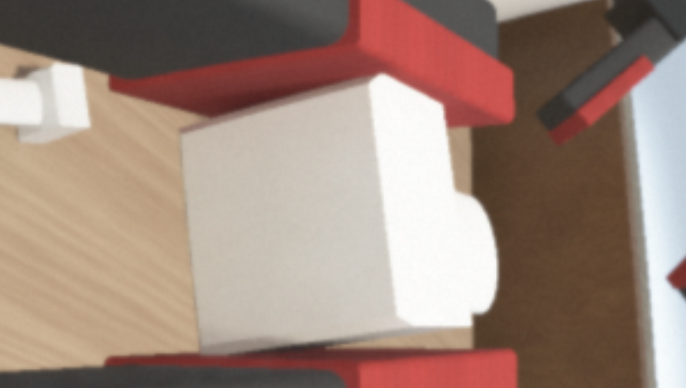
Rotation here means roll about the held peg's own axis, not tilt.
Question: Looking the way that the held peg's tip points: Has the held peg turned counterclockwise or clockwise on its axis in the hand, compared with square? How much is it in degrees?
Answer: Counterclockwise, 8°
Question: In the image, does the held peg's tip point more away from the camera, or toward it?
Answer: Away
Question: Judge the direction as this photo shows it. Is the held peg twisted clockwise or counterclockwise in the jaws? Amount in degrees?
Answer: Counterclockwise, 8°
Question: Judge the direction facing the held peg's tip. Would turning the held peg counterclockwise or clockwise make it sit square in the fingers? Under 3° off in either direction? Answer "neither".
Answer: Counterclockwise
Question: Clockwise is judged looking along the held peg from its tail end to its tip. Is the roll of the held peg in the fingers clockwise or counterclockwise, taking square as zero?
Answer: Counterclockwise
